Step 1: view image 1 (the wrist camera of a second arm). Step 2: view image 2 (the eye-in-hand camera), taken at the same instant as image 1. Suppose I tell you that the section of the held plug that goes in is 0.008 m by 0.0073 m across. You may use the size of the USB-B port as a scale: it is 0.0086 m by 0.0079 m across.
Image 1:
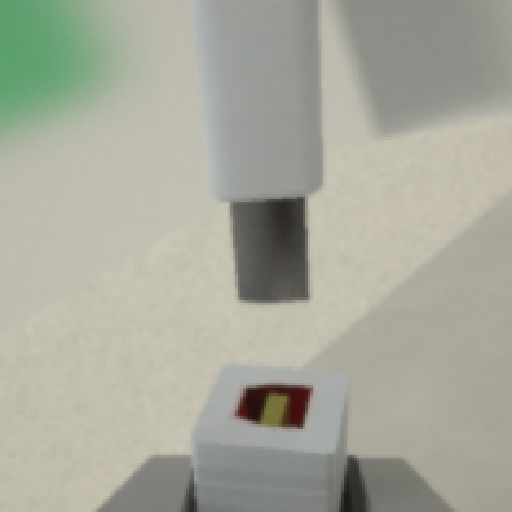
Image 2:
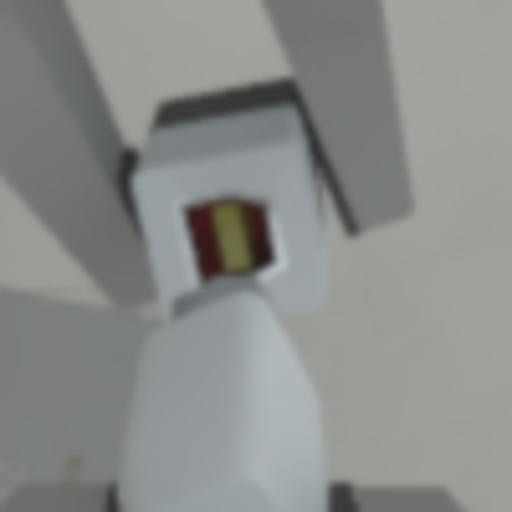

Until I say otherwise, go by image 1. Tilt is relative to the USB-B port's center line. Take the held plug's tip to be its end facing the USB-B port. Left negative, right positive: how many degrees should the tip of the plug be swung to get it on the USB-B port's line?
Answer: -2.2°
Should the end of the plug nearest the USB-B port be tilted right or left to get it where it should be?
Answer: left
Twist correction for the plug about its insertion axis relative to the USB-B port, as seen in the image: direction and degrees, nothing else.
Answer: clockwise 14.5°
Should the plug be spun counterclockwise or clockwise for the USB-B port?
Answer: Clockwise
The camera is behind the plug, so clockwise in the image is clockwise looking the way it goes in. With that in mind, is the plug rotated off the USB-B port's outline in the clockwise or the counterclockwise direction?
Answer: It's rotated off in the counterclockwise direction.
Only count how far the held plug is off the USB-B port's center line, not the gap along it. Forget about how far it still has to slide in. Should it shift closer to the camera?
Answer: Yes
